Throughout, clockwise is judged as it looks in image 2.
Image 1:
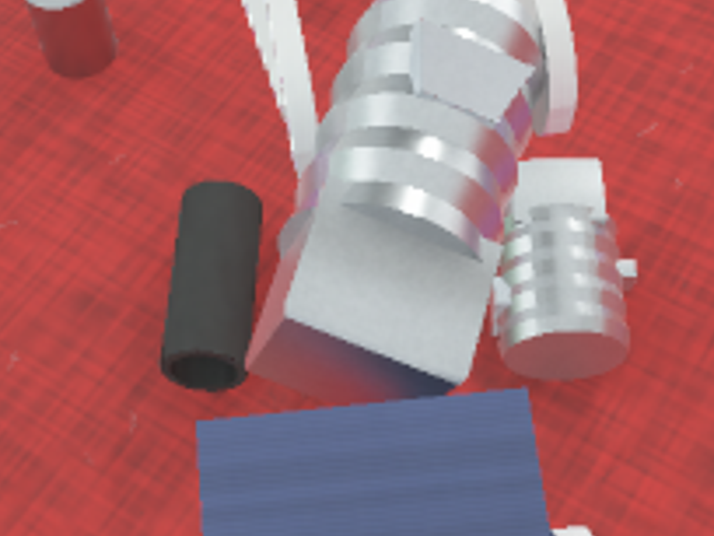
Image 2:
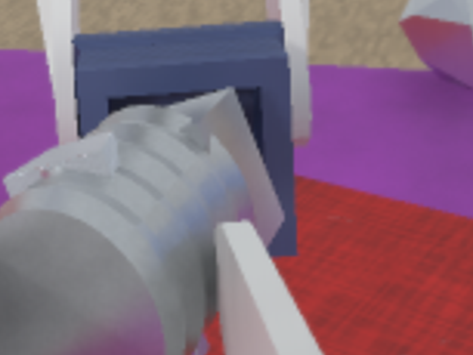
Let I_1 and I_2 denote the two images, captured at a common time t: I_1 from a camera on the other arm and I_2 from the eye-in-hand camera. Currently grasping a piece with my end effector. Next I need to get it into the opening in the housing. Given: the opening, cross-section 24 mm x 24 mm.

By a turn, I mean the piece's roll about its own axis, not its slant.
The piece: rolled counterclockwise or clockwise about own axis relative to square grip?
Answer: counterclockwise
